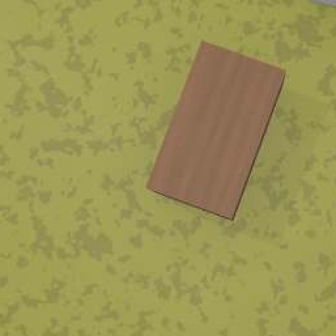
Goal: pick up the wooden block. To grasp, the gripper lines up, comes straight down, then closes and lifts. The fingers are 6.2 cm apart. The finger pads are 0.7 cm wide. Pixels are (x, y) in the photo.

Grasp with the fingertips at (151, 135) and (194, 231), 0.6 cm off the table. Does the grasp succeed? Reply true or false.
false
